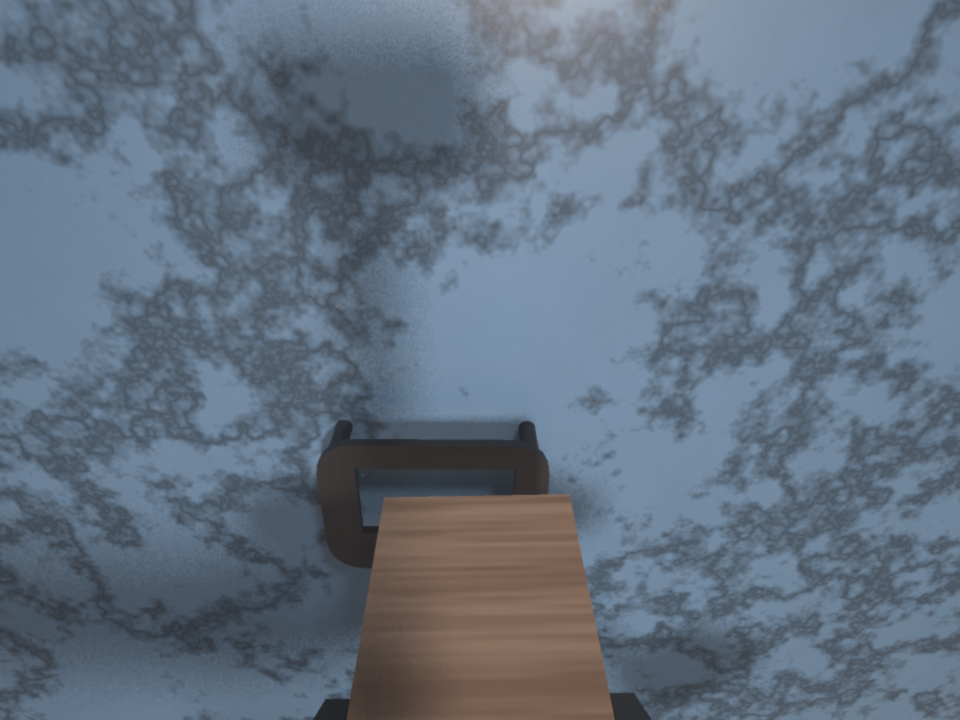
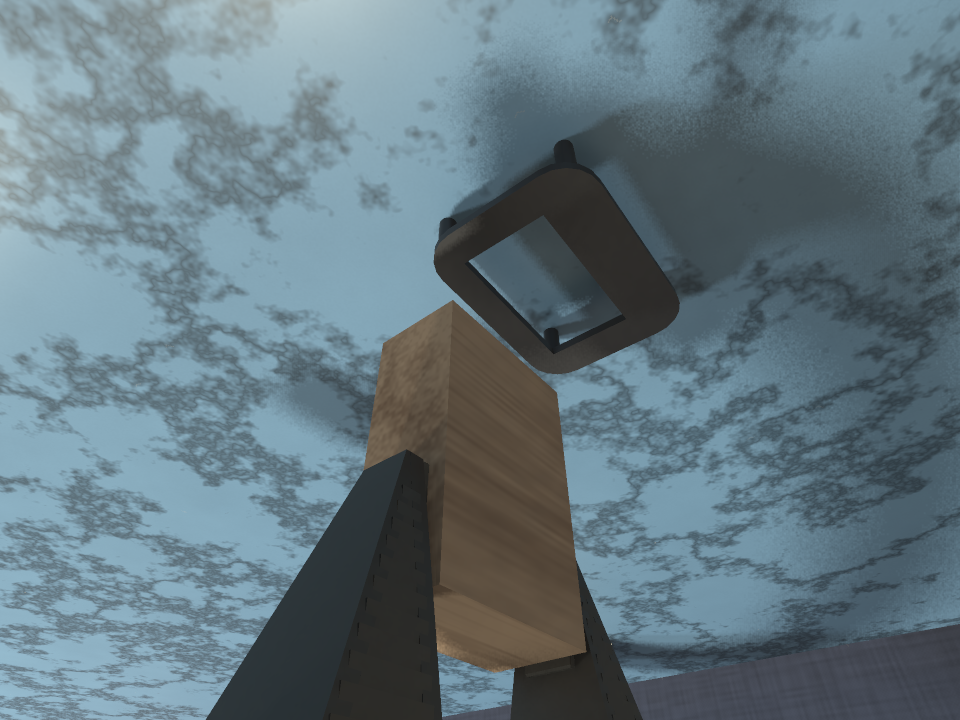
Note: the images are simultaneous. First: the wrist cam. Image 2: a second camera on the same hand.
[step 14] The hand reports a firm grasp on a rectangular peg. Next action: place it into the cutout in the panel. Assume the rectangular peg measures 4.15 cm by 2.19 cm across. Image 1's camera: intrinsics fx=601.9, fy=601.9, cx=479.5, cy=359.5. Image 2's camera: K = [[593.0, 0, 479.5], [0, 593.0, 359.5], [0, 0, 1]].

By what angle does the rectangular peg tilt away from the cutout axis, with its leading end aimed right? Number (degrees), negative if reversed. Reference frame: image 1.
0

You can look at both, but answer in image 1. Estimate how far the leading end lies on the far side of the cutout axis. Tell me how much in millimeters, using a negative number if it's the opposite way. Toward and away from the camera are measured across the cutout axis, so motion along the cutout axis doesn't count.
-17.7

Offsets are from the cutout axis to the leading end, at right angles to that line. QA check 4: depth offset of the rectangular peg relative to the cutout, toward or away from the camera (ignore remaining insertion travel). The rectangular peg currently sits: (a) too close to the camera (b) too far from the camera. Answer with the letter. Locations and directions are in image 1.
a

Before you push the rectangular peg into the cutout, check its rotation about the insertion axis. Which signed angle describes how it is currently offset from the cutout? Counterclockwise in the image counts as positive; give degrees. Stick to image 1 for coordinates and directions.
+2°
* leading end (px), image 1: (477, 530)
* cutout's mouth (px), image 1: (436, 502)
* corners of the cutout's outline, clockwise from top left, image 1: (354, 469), (515, 469), (511, 533), (361, 532)
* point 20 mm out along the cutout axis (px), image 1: (432, 558)
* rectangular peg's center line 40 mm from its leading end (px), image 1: (480, 703)
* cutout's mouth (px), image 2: (549, 292)
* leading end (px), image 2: (474, 369)
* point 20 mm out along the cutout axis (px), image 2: (555, 344)
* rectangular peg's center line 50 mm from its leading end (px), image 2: (472, 563)
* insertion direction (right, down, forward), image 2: [0.00, -0.74, 0.67]
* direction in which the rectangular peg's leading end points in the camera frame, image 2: [0.00, -0.74, 0.67]
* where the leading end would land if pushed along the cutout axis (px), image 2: (474, 297)
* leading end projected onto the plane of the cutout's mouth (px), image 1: (476, 455)

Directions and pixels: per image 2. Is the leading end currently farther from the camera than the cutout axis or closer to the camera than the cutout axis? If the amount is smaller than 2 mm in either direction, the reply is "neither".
neither
